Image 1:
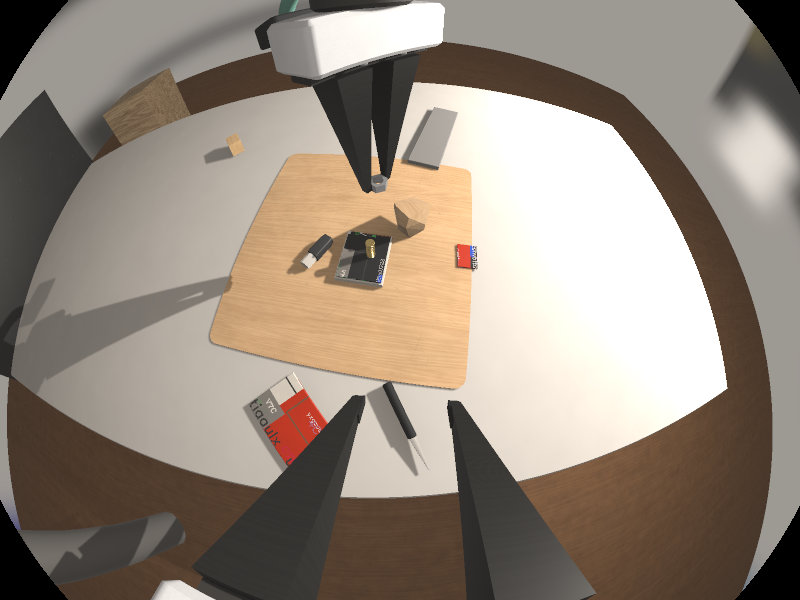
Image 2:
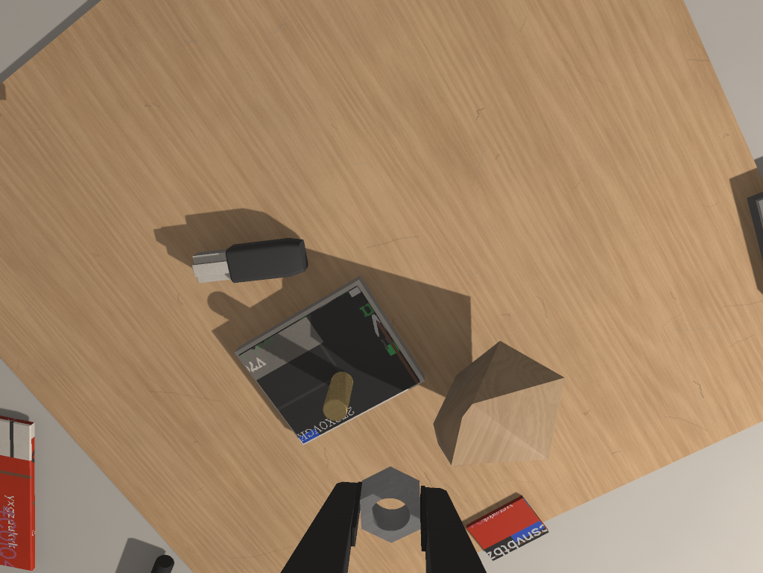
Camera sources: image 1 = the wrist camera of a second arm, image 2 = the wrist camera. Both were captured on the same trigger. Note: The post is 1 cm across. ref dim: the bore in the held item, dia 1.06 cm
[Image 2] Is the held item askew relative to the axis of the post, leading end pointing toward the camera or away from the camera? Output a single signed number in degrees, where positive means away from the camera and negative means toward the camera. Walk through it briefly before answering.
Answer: If it were straight, the held item would be seen about 39° from end-on
It's seen about 38° from end-on
Its rear end leans 39 - 38 = 1° toward the camera, so its leading end points away from the camera
So: 1

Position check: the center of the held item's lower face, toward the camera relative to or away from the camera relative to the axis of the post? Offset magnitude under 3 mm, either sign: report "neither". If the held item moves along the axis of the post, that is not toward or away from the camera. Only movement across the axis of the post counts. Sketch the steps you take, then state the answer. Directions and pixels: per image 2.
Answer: Image 2: leading end at [391, 493], post at [334, 410]
Image 1: leading end at [378, 186], post at [369, 242]
Let g be the gap along the axis, d the offset away from image 2's camera, and s the offset to the right in image 2
s ≈ 22.5 mm
In image 2 it looks 18.5 mm out along the axis: 0.52 g + 0.85 d - 0.08 s = 18.5
In image 1 it looks 51.7 mm out along the axis: 0.57 g - 0.69 d + 0.45 s = 51.7
Solving: g = 58.5 mm, d = -11.9 mm
So: Toward

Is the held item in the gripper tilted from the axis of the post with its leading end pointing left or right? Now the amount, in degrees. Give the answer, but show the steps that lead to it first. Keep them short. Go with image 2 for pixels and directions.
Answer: Leading end at [391, 493]
10 mm back along its center line: [390, 518]
If it were straight, that would be at [390, 519]
The difference has a component of 0.1 px right
At about 3.77 px/mm, that's 0.1 / 3.77 = 0.0 mm
Its rear end leans asin(0.0 / 10) = 0° that way
So: 0°
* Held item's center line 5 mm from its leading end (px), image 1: [377, 183]
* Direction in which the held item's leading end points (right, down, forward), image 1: [-0.04, 0.39, 0.92]
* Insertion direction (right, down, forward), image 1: [-0.04, 0.39, 0.92]
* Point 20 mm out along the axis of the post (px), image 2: [327, 439]
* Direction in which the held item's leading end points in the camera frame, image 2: [0.05, -0.29, 0.96]
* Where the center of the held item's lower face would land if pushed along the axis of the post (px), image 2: [395, 392]
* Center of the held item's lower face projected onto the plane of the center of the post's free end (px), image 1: [379, 224]

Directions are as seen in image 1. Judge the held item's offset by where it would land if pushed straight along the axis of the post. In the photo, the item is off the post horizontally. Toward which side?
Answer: The right side

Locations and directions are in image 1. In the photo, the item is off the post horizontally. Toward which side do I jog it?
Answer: The left side
